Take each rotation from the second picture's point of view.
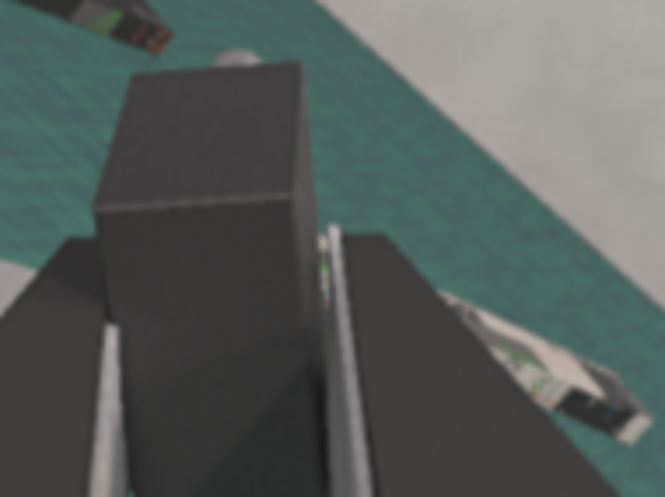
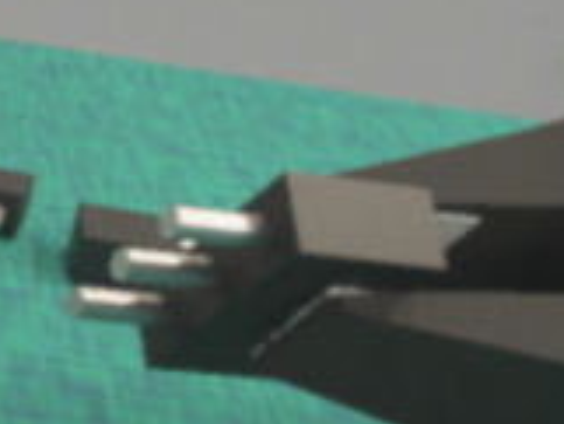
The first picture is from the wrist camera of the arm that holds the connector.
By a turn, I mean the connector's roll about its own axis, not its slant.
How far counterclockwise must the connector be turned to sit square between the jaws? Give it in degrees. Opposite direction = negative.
5

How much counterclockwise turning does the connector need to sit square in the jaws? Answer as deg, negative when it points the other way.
5
